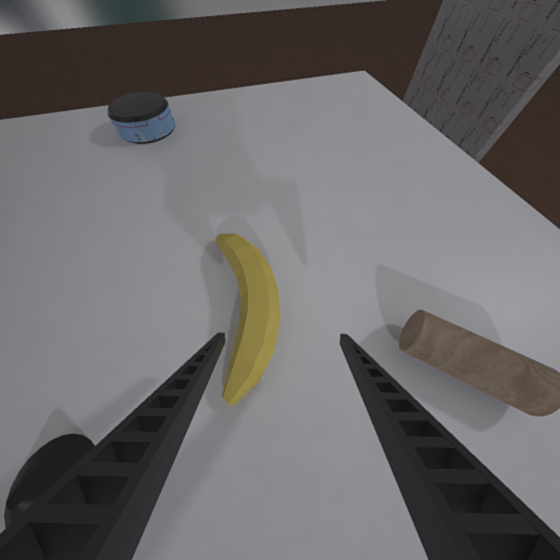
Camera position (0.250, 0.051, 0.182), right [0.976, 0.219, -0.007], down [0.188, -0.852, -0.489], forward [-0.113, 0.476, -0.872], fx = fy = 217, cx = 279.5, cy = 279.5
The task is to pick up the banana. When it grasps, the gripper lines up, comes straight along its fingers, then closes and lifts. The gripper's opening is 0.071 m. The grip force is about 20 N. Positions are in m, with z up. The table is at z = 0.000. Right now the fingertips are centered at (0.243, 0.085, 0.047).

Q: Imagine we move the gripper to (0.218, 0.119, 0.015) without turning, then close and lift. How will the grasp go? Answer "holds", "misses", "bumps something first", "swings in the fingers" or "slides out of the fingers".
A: holds
